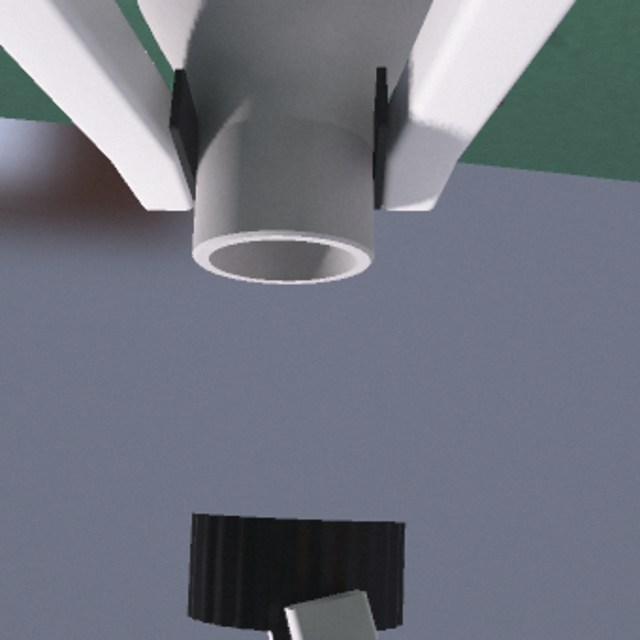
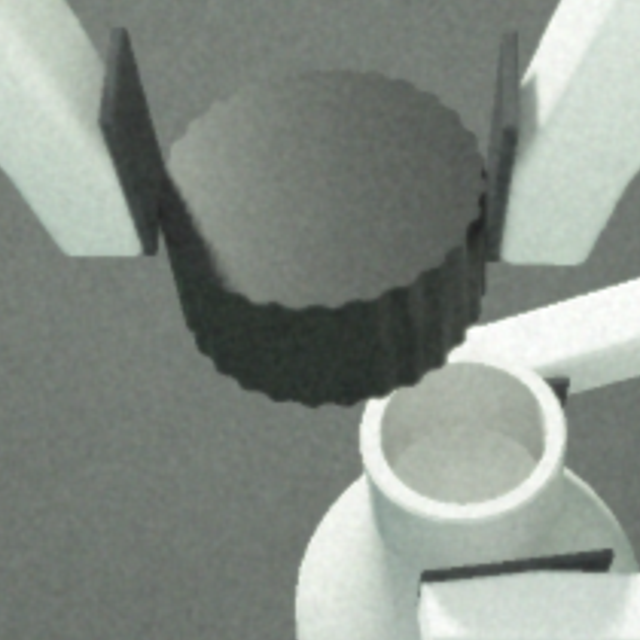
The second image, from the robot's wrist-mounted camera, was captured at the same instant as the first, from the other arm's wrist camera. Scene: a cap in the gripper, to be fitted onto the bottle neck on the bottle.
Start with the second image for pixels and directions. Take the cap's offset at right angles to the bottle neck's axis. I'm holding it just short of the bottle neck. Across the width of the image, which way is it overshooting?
To the left.
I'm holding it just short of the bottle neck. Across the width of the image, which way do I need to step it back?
To the right.
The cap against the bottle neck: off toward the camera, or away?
toward the camera
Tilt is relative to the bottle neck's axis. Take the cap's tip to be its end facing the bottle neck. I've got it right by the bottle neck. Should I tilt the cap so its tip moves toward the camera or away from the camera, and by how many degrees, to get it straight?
Tip away from the camera, 2°
